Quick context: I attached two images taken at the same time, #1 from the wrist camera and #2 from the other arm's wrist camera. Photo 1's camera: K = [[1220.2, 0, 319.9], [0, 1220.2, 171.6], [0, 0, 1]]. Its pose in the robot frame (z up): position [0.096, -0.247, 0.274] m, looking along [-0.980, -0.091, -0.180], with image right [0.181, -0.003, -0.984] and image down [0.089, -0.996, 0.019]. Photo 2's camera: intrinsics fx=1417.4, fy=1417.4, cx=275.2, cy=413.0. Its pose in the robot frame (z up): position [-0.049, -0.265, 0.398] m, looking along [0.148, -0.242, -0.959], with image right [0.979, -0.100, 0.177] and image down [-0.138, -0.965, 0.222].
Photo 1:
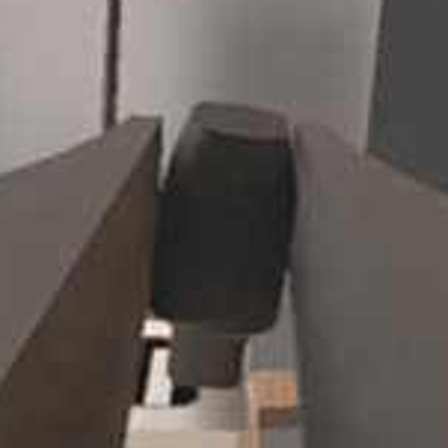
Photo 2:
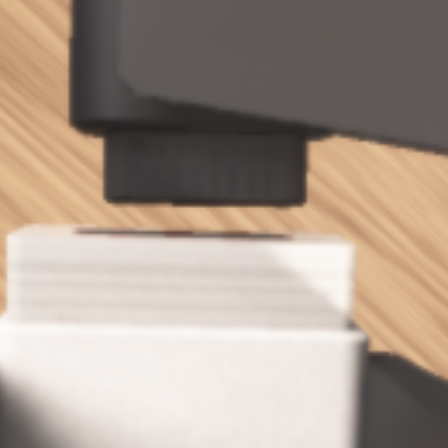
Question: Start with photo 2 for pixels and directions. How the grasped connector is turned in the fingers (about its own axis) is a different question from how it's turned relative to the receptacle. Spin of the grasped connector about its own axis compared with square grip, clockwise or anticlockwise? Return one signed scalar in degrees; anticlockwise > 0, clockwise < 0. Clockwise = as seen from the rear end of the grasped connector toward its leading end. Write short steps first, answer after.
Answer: Across its leading end, its midline runs from [103, 202] to [305, 205]
Square in the fingers, that would run from [103, 202] to [305, 205]
So it's rolled about 0°
So: 0
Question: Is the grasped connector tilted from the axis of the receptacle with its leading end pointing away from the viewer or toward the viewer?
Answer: Toward
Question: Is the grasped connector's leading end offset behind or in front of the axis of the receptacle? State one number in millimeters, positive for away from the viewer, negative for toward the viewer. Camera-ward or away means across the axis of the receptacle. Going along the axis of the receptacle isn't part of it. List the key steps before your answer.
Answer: Photo 2: leading end at [205, 204], receptacle at [183, 234]
Photo 1: leading end at [204, 354], receptacle at [161, 369]
Let g be the gap along the axis, d the offset away from photo 2's camera, and s the offset to the right in photo 2
s ≈ 2.0 mm
In photo 2 it looks 3.0 mm out along the axis: 1.0 g + 0.06 d = 3.0
In photo 1 it looks 4.6 mm across the axis (right is positive): 1.0 d - 0.06 s = 4.6
Solving: g = 2.7 mm, d = 4.7 mm
So: 4.7
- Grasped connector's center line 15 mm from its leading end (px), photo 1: [225, 220]
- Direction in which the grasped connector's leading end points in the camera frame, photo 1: [-0.16, 0.97, 0.20]
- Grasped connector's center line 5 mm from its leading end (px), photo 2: [205, 150]
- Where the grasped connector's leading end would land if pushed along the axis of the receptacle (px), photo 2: [204, 232]
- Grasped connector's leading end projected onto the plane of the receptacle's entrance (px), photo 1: [203, 378]
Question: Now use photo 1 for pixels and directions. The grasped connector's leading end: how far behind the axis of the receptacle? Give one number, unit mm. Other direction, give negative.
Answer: -2.1
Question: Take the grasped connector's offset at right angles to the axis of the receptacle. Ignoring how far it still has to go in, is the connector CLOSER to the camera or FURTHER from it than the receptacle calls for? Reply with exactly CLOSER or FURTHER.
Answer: CLOSER
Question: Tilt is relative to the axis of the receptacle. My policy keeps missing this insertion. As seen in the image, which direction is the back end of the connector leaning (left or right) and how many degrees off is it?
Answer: Right, 6 degrees
